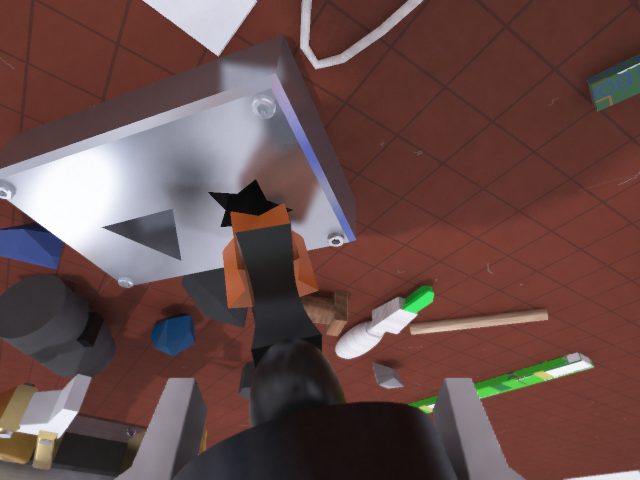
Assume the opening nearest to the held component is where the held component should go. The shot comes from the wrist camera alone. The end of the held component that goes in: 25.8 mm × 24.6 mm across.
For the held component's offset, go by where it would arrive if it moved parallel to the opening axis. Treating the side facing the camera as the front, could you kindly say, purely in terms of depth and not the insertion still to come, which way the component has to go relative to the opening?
Toward the front

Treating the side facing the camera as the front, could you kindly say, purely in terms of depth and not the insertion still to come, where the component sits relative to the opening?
Behind it

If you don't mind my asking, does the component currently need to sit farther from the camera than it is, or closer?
closer

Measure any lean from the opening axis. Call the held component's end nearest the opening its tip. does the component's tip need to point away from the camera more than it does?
no

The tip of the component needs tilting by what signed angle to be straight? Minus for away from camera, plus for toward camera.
+10°

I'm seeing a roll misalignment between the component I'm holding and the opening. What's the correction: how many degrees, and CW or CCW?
21° CCW

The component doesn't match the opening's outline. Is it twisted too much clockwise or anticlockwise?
clockwise

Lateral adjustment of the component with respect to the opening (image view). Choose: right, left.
Left

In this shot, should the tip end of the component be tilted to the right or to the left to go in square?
It should be tilted to the right.

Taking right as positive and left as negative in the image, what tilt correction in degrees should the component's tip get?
14°

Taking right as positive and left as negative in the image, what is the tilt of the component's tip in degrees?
-14°
